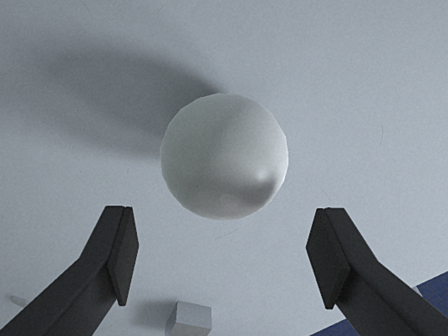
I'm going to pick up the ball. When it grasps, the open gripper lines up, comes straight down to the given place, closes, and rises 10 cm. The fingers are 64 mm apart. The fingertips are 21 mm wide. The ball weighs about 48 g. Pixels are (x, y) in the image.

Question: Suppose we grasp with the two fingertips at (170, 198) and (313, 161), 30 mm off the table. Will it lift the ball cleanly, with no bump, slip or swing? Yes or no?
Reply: Yes
